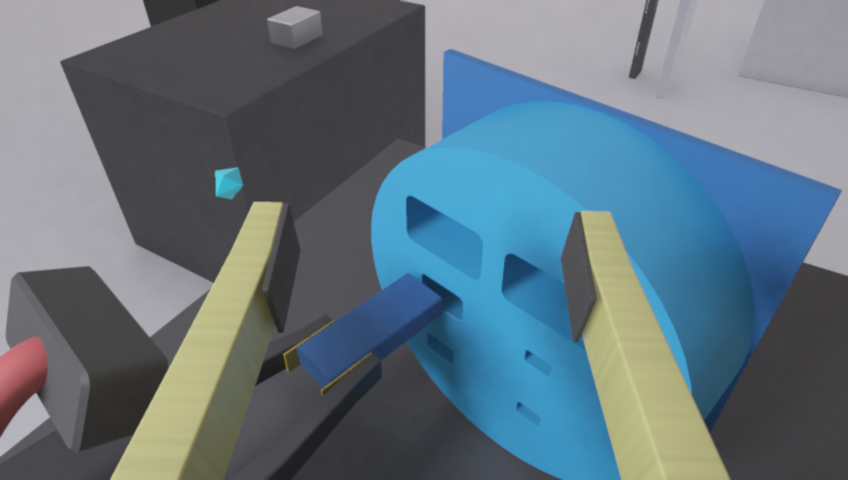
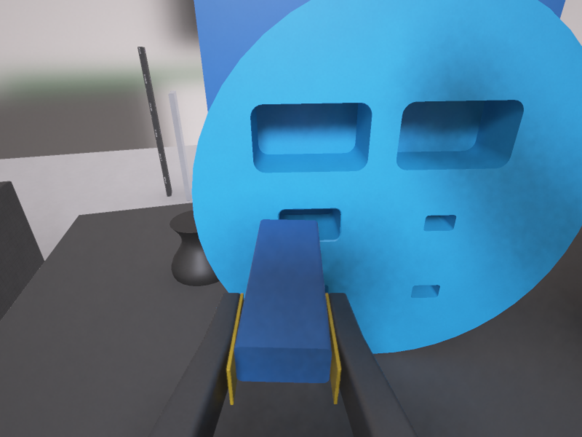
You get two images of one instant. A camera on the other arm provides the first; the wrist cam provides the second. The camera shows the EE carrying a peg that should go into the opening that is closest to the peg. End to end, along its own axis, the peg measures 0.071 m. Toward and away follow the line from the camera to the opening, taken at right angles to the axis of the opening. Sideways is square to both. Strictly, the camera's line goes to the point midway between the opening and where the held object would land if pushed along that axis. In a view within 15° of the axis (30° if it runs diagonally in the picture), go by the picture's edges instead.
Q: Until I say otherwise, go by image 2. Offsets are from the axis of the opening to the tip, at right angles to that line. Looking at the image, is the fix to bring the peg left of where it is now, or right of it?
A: The fix is to bring it right.
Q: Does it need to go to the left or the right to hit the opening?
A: right
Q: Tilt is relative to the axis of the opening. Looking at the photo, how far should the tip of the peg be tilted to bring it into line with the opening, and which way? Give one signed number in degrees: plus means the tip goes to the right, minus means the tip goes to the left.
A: -2°
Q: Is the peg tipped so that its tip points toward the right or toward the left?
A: Its tip points toward the right.
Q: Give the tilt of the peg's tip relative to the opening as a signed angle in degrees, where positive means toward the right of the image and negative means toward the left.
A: +2°
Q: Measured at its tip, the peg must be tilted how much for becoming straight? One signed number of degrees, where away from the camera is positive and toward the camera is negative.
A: +2°
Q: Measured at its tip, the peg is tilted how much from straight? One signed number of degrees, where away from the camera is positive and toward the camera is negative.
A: -2°
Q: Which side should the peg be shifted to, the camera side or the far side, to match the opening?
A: The camera side, 1.9 mm.
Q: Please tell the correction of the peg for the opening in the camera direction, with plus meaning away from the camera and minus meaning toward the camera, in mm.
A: -1.9 mm
